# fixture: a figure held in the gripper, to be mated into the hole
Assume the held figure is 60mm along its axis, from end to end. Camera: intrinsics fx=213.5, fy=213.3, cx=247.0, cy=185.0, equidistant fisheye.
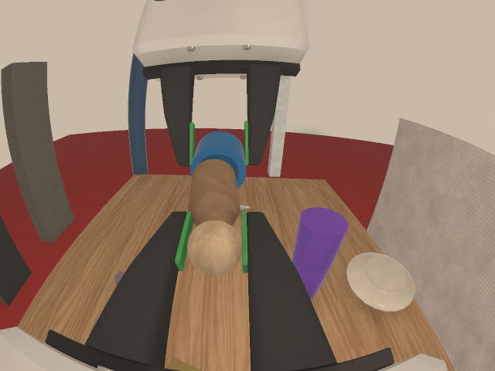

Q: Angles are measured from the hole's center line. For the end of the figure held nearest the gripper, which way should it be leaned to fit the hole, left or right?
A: left
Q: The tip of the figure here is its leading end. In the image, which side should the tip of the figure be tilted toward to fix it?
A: Right
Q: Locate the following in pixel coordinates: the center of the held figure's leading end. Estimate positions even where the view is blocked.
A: (213, 177)
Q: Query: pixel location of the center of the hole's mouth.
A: (218, 172)
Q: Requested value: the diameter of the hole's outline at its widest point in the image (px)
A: 42 px
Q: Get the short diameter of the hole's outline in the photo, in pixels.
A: 35 px
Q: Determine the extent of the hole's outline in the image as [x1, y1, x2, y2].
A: [197, 154, 239, 189]
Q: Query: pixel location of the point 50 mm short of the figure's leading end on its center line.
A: (215, 249)
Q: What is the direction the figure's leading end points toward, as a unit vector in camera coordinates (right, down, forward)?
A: [-0.13, -0.59, 0.80]
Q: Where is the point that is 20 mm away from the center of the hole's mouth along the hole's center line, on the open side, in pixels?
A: (216, 194)
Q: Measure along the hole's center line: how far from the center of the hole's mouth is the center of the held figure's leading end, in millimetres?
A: 4 mm
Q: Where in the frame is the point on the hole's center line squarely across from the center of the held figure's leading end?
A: (217, 176)
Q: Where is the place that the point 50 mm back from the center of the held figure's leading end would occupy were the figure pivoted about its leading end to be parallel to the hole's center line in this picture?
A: (206, 249)
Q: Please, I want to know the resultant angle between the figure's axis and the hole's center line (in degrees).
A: 3.8°
